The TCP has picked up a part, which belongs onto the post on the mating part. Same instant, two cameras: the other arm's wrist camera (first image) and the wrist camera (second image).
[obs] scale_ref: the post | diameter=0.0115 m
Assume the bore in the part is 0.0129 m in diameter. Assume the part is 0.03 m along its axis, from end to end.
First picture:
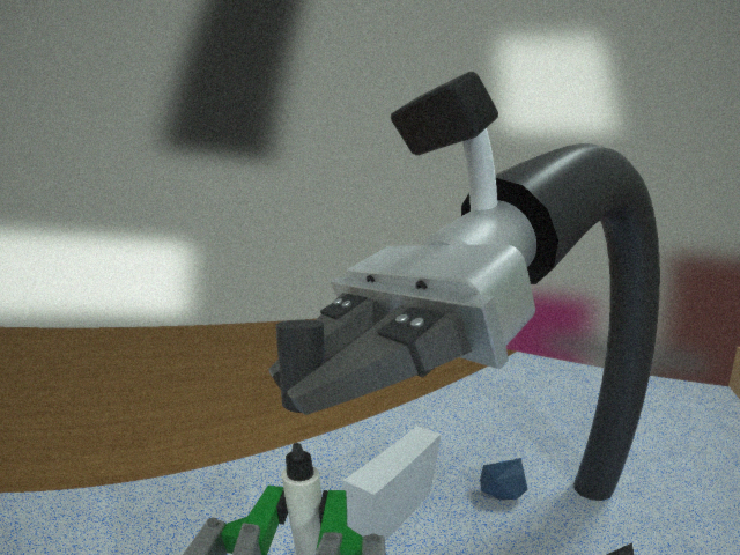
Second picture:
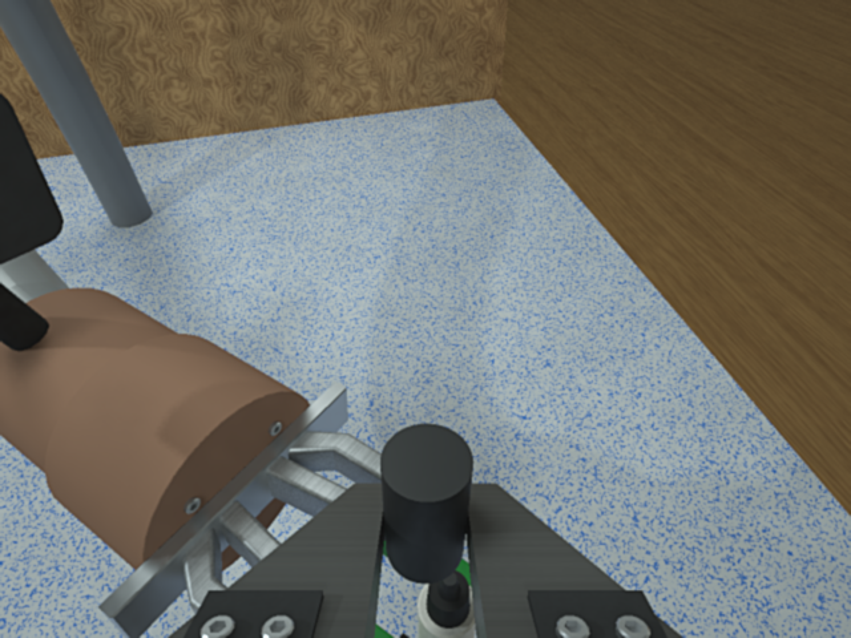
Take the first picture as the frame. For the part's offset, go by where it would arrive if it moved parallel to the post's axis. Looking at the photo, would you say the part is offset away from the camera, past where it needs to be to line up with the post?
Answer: No

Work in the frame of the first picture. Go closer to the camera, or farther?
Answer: Farther.

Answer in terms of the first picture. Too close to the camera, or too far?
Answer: Too close.

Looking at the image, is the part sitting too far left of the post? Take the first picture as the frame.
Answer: No
